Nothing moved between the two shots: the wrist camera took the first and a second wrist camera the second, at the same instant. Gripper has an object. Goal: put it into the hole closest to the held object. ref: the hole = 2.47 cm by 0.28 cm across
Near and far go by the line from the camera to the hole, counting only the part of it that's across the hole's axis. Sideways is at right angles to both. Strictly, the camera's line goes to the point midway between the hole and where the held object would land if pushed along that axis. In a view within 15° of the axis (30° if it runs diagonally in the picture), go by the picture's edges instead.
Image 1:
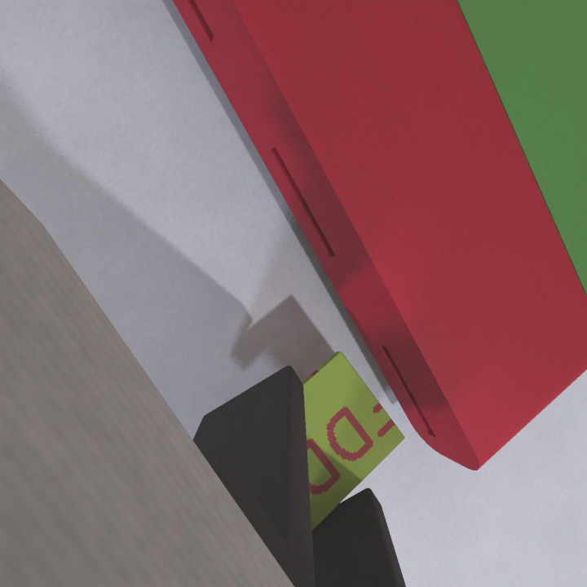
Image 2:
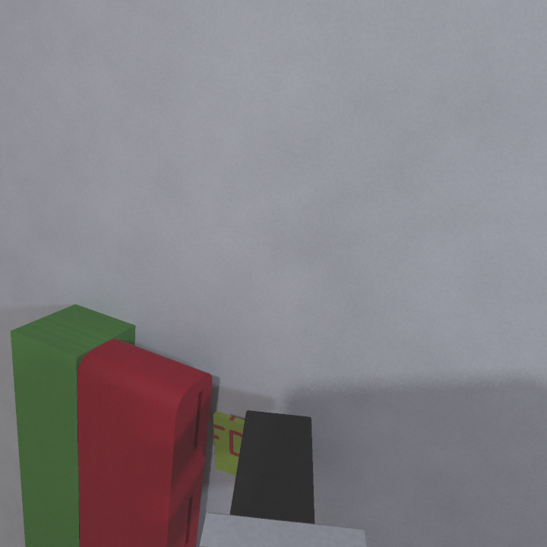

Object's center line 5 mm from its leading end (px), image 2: x=227, y=444
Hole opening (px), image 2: x=198, y=420
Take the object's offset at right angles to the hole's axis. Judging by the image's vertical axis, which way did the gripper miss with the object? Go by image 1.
Up
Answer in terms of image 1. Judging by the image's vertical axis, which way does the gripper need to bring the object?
Down
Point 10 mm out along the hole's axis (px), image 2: x=222, y=431
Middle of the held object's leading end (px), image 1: x=371, y=394
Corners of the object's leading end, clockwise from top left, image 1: x=337, y=350, x=341, y=351, x=405, y=437, x=400, y=435
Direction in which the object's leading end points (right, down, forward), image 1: [0.75, -0.61, 0.26]
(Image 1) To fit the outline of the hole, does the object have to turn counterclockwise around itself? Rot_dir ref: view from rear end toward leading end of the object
No
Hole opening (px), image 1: x=407, y=391
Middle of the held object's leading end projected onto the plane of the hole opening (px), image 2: x=197, y=432
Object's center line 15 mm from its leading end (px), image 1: x=320, y=442
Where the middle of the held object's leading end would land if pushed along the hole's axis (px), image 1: x=398, y=373
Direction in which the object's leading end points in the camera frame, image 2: [-0.91, -0.17, 0.37]
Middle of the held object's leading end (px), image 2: x=215, y=440
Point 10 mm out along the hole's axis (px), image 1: x=373, y=419
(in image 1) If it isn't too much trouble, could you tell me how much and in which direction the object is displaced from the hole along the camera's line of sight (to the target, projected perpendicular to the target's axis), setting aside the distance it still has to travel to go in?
2 mm toward the camera
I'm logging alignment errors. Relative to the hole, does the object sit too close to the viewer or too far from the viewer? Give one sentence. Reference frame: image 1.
It sits too close to the viewer.
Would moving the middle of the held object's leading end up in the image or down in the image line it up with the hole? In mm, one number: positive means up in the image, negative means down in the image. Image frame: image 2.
4
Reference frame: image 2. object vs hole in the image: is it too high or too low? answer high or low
low
